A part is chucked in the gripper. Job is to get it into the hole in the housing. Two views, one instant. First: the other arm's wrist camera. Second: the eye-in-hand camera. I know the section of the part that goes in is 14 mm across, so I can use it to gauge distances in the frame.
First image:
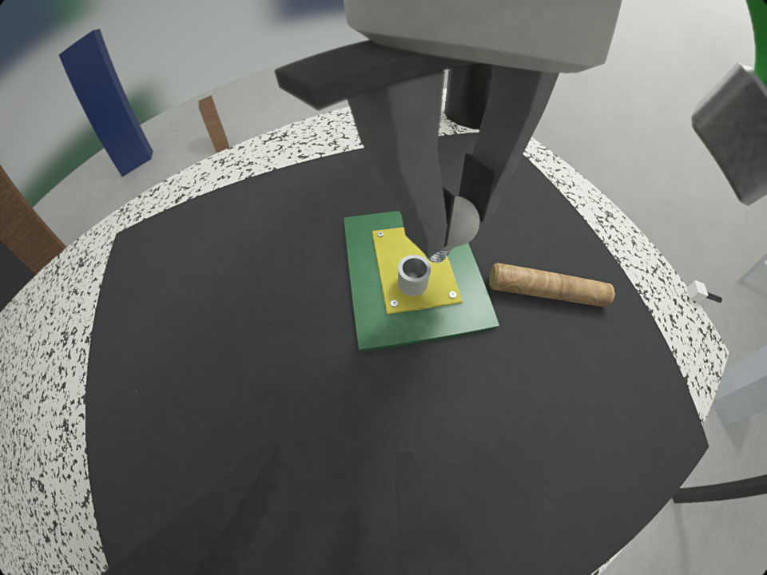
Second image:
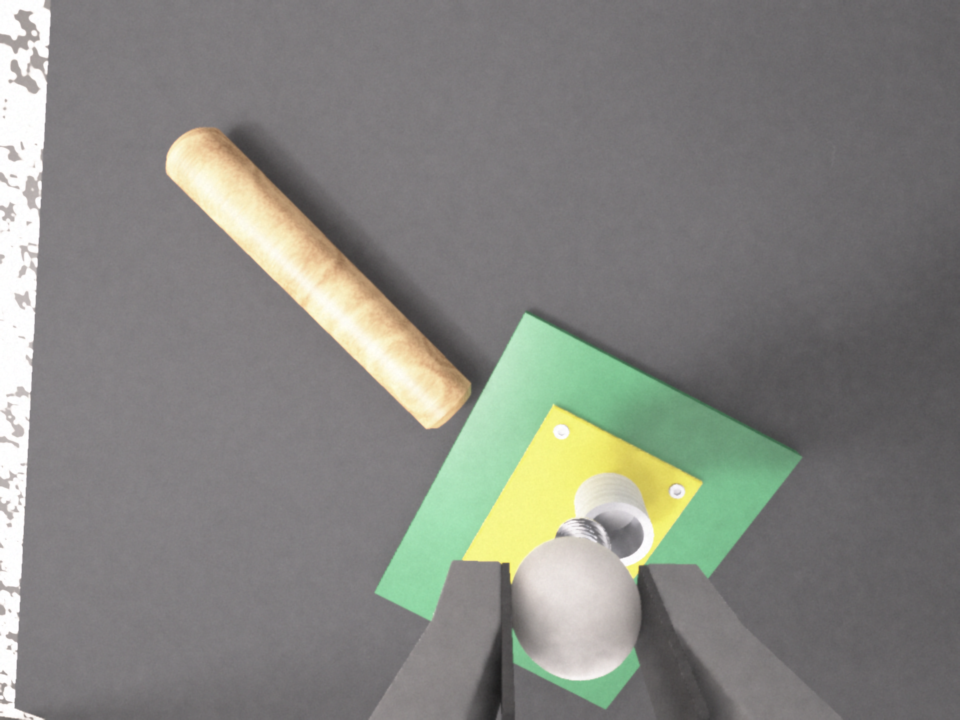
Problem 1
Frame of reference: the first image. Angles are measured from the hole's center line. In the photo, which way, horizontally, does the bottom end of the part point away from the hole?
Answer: Left

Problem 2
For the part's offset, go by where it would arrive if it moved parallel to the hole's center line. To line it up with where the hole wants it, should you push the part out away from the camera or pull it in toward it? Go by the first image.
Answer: Pull in

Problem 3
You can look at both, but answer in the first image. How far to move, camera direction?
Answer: 4 mm toward the camera.

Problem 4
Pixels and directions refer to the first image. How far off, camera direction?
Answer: 4 mm too far from the camera.

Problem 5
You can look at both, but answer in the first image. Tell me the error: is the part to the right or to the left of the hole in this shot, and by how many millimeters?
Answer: To the right, 10 millimeters
